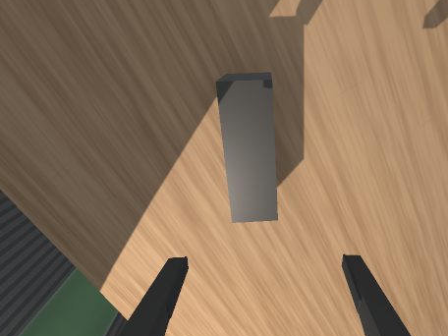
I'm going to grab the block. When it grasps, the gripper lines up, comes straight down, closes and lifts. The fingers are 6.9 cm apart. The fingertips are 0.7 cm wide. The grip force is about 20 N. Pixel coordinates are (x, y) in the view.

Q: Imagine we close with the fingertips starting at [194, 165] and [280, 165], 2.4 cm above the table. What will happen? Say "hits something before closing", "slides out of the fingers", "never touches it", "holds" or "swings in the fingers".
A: holds
